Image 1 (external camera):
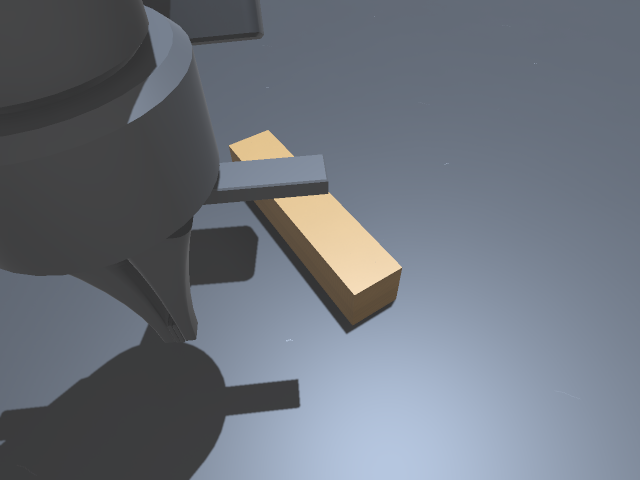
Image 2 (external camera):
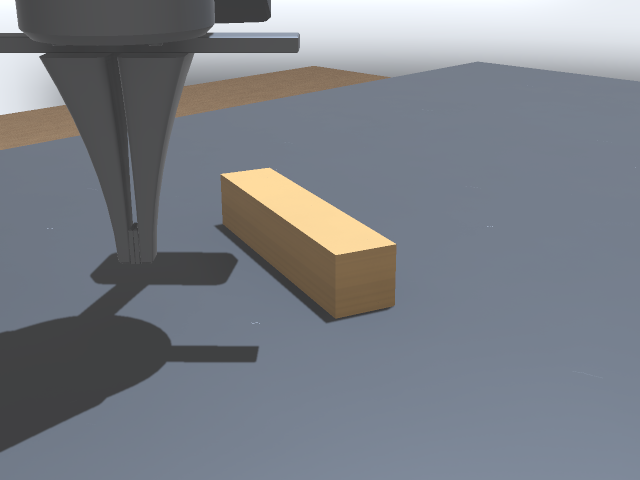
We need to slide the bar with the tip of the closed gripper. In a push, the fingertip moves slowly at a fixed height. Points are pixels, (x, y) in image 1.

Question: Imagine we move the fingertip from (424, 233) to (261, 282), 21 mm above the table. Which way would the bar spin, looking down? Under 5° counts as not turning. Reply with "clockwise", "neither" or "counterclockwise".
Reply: clockwise
